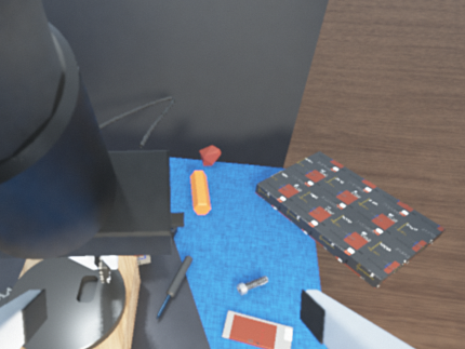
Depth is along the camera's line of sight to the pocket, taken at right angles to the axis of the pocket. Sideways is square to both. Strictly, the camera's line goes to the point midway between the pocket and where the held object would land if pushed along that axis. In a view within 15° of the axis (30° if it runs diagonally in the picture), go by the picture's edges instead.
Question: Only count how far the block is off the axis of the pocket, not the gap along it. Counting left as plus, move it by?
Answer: 20 mm
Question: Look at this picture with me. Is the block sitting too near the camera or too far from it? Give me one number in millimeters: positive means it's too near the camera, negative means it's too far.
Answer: -4 mm
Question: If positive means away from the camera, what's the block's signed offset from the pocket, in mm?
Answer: +4 mm
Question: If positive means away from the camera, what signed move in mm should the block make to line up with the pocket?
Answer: -4 mm
